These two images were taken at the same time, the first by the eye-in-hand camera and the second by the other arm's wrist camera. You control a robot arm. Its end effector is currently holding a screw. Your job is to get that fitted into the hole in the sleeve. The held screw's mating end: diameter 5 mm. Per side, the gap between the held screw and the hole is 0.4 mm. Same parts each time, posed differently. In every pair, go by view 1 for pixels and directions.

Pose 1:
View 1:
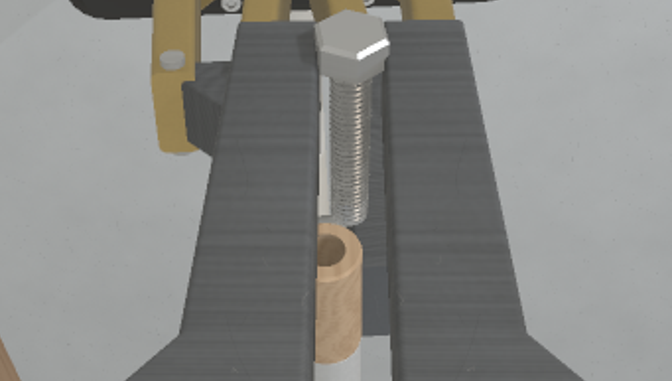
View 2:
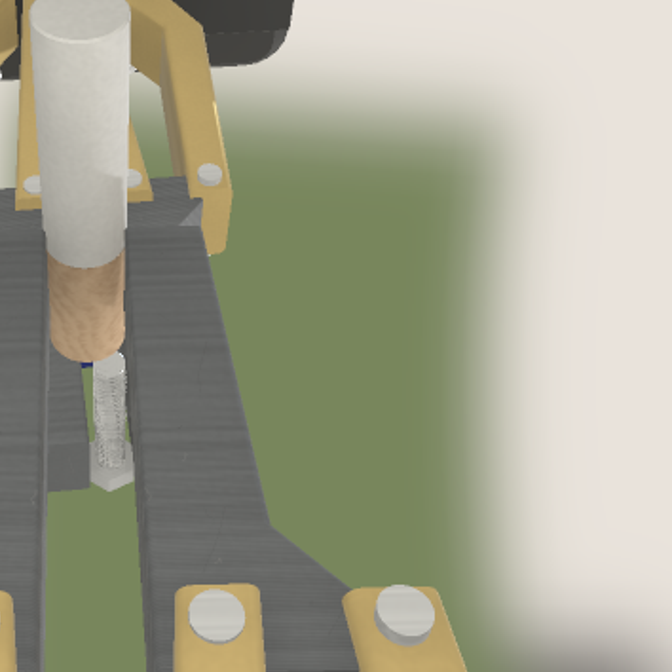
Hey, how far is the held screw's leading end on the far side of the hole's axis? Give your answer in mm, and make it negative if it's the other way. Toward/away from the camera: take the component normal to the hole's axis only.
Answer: -2.7
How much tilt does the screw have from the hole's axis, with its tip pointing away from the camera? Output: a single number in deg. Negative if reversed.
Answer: 0
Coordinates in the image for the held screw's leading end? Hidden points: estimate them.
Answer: [348, 212]
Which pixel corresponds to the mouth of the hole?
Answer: [324, 249]

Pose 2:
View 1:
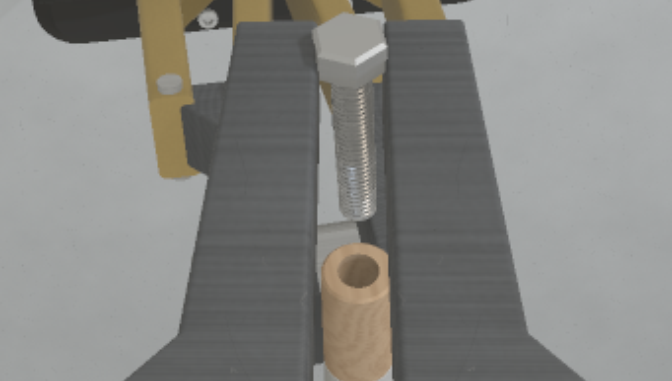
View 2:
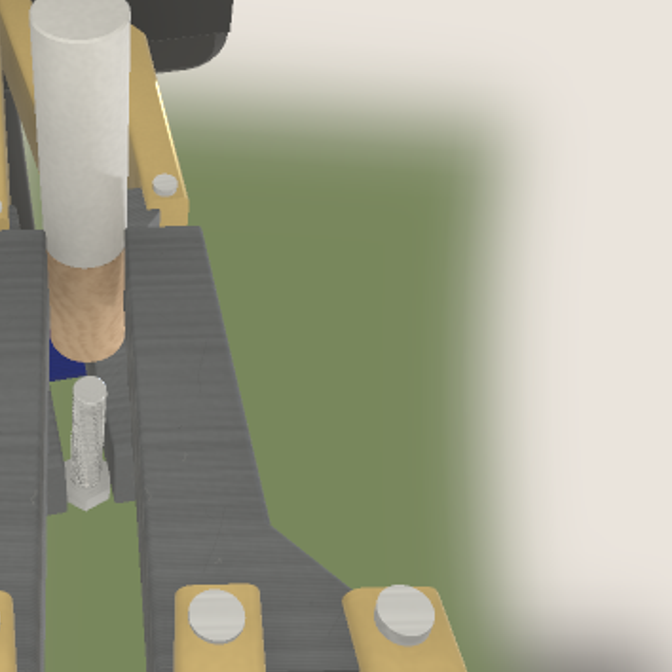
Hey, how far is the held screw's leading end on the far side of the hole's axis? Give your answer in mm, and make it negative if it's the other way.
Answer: 1.3
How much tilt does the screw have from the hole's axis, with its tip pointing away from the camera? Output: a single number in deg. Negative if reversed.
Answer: 3
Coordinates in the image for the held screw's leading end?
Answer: [358, 206]
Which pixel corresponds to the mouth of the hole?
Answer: [358, 270]

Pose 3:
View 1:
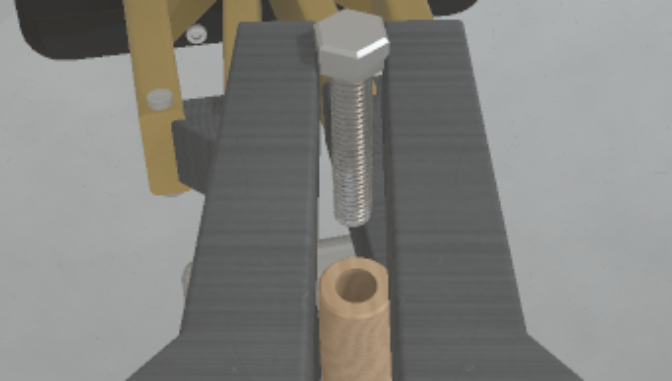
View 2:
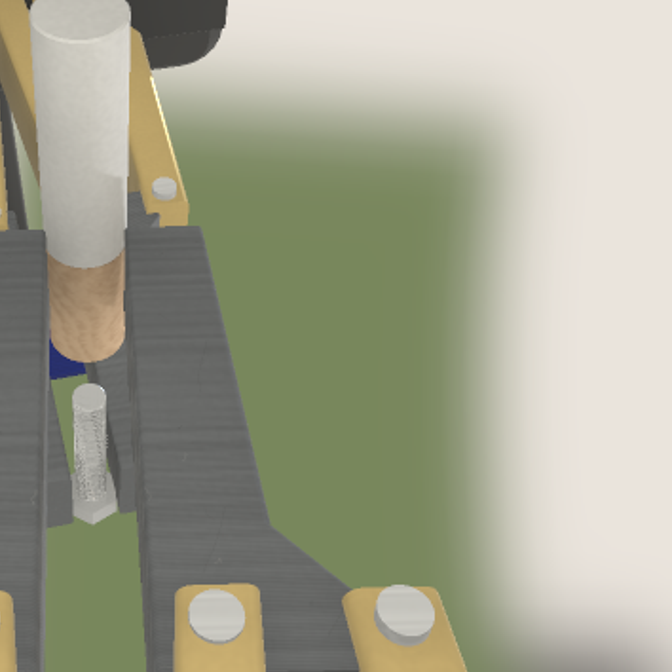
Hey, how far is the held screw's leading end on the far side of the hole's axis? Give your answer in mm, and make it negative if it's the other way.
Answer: 2.6
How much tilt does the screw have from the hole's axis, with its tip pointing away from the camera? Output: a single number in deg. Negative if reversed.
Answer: 0
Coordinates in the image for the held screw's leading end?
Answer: [352, 213]
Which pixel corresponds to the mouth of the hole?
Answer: [356, 285]

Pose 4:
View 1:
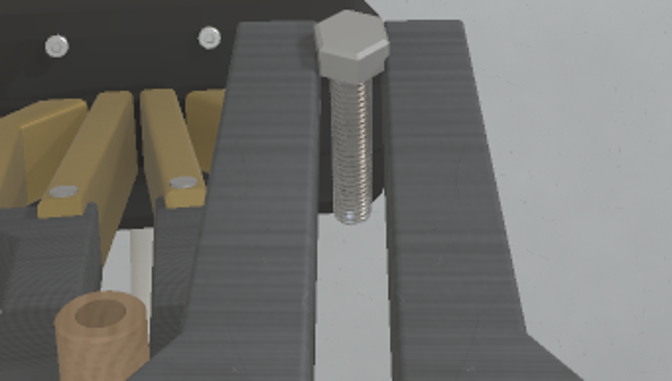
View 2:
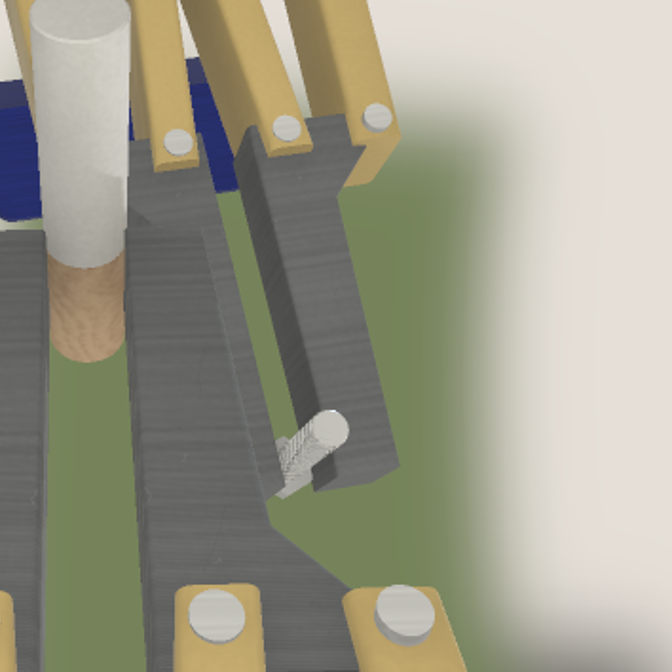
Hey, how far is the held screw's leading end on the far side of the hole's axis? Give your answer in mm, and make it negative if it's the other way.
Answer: 15.7
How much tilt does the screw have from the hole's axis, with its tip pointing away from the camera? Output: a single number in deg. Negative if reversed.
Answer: 20
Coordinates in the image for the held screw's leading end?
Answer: [352, 211]
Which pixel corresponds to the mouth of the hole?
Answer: [100, 313]
